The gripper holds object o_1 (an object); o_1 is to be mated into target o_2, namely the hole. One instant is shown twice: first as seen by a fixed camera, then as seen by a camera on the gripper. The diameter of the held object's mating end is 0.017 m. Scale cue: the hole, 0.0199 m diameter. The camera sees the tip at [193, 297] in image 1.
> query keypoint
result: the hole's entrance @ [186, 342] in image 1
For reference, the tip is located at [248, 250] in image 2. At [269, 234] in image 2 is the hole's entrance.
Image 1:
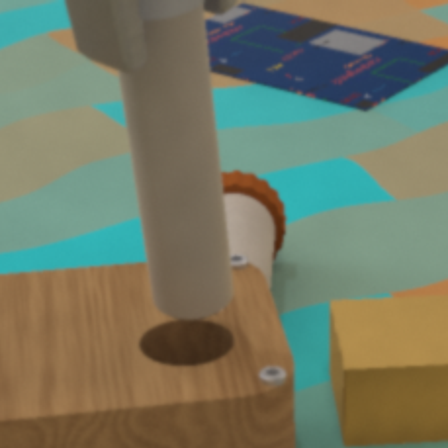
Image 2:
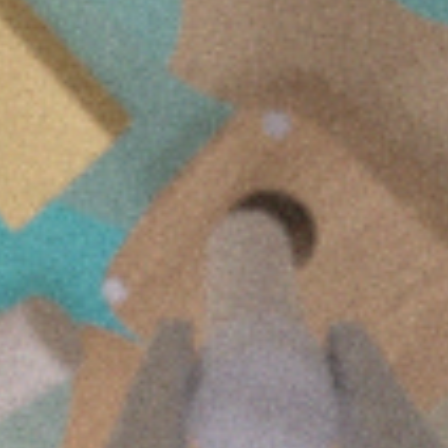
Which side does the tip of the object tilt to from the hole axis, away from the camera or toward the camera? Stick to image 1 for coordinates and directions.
away
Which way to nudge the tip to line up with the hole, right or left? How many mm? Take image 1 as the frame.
1.9 mm left
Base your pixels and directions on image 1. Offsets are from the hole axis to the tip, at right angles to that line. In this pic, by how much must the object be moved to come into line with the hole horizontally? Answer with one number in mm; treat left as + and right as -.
+1.9 mm
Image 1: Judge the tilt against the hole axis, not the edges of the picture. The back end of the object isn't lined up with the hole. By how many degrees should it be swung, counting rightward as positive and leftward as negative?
+3.5°
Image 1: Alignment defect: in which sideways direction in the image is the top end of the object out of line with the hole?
Left
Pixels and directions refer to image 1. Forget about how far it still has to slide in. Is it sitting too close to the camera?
No
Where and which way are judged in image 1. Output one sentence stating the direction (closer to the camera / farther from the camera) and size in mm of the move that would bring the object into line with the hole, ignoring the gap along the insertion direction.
Move it 2.7 mm closer to the camera.
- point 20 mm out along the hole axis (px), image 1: [181, 256]
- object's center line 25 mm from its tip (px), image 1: [180, 197]
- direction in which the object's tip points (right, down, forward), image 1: [0.04, 0.72, 0.69]
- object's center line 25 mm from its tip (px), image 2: [251, 288]
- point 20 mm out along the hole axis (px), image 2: [257, 268]
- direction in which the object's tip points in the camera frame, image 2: [0.03, -0.35, 0.94]
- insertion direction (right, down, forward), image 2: [0.19, -0.41, 0.89]
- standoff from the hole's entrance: 9.0 mm
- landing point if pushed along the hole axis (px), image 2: [254, 235]
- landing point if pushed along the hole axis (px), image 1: [195, 335]
